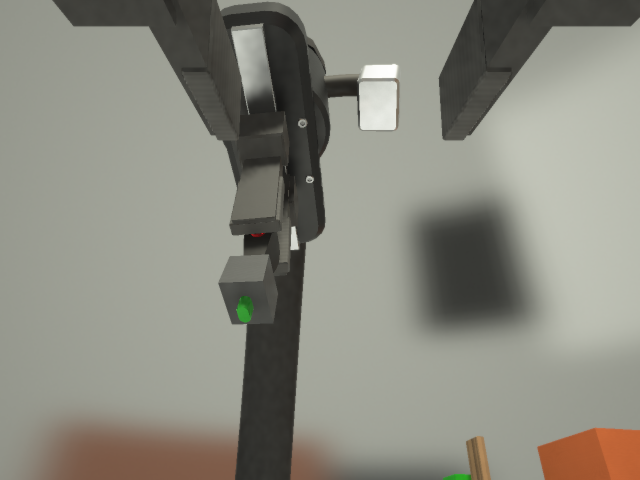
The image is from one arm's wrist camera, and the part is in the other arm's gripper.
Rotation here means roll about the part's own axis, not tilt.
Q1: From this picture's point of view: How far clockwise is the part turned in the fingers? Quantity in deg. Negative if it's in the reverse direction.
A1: -1
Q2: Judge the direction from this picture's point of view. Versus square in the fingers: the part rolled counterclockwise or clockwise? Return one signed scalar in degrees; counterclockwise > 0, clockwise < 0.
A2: 1
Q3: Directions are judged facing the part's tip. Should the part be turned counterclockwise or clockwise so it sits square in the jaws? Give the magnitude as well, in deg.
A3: 1° clockwise
